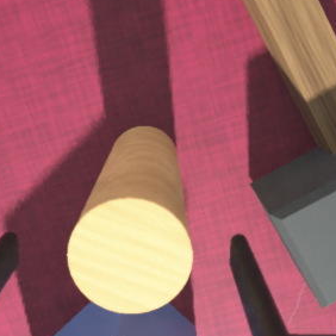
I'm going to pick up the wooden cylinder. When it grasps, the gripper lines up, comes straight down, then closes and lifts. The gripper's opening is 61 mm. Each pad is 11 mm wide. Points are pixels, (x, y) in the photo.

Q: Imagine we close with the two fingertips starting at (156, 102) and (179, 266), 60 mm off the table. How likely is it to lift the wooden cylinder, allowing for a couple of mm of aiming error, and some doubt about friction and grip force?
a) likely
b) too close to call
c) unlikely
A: a
